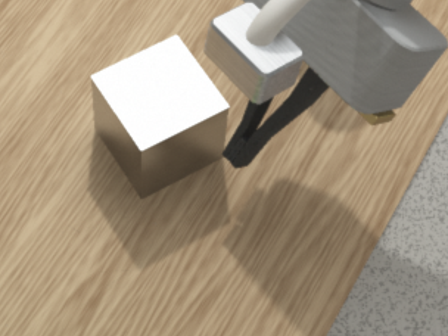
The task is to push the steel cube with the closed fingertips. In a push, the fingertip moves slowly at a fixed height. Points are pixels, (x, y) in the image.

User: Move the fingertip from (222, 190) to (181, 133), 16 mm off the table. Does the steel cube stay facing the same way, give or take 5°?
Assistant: No.
